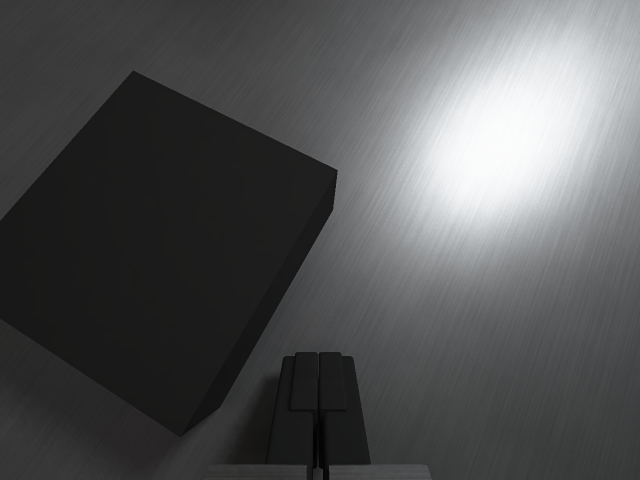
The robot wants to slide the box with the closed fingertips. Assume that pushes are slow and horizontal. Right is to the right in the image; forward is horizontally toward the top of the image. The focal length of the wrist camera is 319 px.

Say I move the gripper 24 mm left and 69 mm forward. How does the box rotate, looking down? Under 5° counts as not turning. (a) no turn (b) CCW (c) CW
b

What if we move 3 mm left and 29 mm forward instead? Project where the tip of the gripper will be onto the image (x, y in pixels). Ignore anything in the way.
(311, 295)
